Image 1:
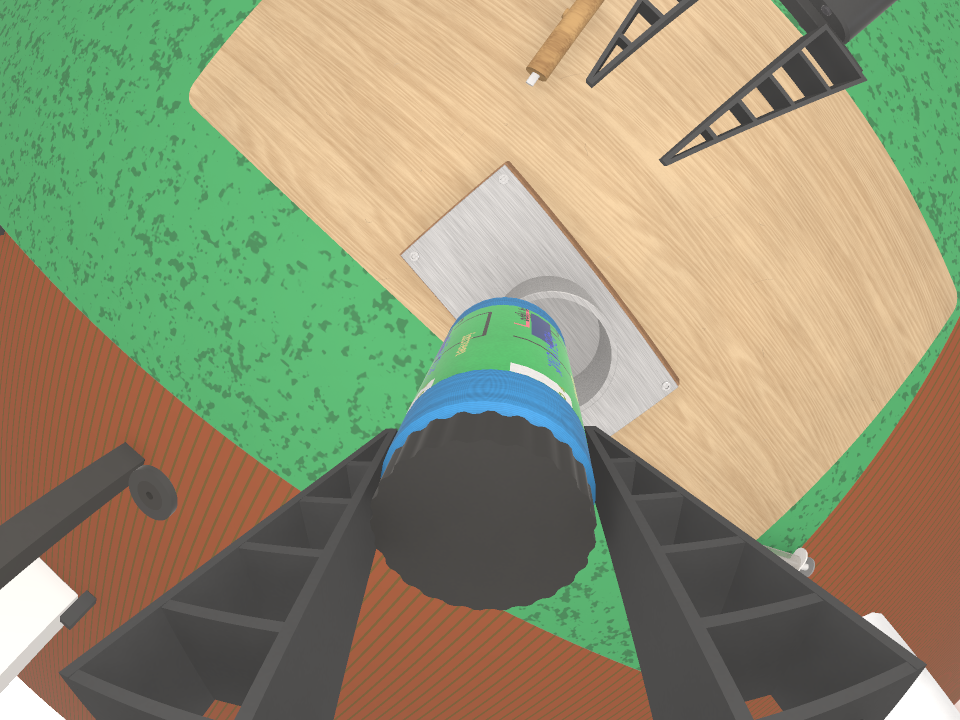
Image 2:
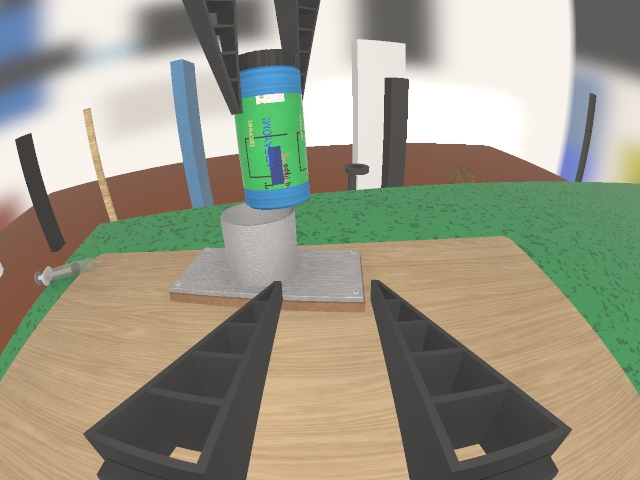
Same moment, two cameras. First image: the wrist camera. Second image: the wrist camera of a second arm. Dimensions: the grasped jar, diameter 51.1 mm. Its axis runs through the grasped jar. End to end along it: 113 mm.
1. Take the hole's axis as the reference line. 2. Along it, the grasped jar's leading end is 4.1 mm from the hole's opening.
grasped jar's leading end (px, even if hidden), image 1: (505, 355)
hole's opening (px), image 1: (551, 357)
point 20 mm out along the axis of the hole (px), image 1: (553, 373)
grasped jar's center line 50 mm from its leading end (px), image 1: (498, 408)
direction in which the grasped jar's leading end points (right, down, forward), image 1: [0.09, -0.35, 0.93]
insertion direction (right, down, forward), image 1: [0.11, -0.30, 0.95]
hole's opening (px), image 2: (257, 211)
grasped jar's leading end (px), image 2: (278, 200)
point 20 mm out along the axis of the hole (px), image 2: (254, 186)
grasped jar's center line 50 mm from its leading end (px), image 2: (271, 137)
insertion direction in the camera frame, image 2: [0.02, 0.90, 0.43]
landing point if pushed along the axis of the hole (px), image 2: (278, 205)
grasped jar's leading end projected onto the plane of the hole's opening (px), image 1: (505, 352)

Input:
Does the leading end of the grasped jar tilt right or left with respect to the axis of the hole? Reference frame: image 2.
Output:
right

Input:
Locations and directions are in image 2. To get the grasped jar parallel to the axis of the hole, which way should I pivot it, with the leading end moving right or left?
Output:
left

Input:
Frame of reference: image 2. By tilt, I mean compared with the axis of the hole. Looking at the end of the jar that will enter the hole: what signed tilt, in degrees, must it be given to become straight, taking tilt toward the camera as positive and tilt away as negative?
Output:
-2°

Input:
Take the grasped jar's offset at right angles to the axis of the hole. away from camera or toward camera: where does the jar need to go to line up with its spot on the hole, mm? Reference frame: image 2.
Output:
toward camera, 9.5 mm

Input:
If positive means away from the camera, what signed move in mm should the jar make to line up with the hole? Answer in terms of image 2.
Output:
-9.5 mm
